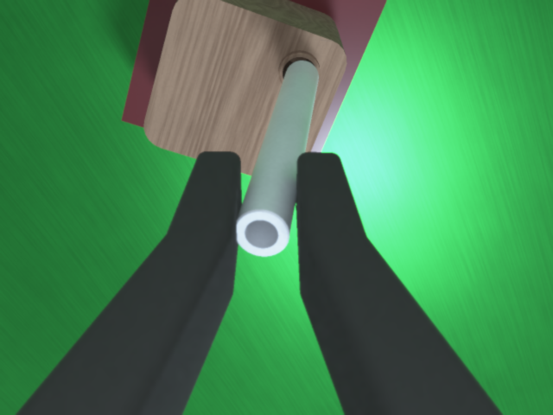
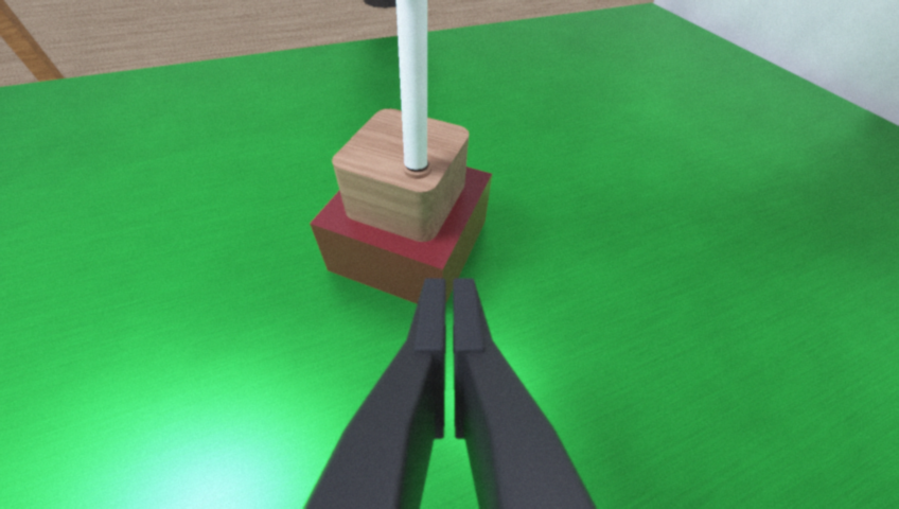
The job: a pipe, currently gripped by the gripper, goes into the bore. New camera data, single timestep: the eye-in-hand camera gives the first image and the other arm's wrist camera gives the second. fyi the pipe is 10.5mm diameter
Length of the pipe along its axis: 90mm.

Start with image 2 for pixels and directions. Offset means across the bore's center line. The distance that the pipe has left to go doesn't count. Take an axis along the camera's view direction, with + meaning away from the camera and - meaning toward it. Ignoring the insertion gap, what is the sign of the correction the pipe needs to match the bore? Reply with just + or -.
+
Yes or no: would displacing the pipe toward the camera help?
No
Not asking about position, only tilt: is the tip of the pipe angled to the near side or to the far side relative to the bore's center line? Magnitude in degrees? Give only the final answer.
near side, 7°
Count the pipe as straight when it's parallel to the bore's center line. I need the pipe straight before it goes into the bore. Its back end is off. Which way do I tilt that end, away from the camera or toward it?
Toward the camera.
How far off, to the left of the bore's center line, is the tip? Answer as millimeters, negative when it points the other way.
1
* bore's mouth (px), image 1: x=299, y=73
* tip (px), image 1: x=302, y=76
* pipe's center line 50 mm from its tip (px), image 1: x=284, y=143
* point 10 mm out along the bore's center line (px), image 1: x=300, y=84
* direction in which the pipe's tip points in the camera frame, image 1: [0.12, -0.51, 0.85]
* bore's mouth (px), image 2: x=417, y=165
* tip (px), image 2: x=416, y=162
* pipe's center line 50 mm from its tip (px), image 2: x=413, y=43
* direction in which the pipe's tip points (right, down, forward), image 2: [-0.04, 0.71, 0.70]
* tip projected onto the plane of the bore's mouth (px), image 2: x=416, y=166
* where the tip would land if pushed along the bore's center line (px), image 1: x=301, y=75
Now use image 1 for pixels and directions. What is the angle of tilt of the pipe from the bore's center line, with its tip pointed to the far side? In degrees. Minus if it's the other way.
1
